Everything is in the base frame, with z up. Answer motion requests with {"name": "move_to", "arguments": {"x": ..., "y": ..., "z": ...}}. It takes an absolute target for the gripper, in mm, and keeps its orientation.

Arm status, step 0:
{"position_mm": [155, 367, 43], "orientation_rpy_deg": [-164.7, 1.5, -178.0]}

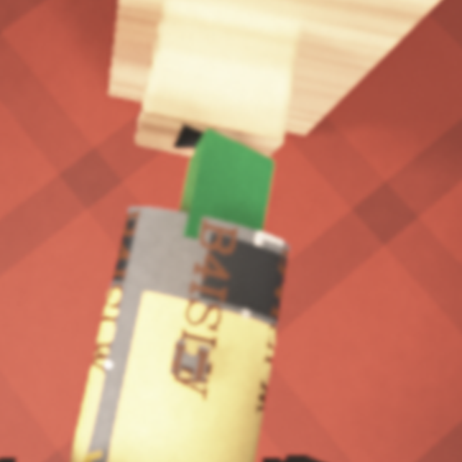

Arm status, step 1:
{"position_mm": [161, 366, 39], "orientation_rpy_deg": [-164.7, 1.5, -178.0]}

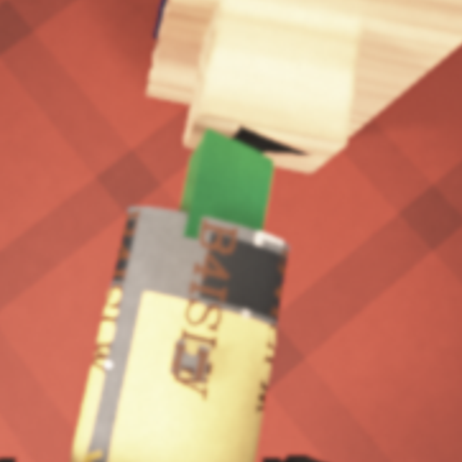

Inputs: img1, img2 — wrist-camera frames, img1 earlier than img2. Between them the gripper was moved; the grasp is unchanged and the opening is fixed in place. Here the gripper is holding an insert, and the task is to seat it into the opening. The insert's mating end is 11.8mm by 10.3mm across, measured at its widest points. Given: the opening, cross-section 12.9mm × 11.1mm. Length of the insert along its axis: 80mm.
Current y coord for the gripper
366 mm

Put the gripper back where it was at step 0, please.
{"name": "move_to", "arguments": {"x": 155, "y": 367, "z": 43}}
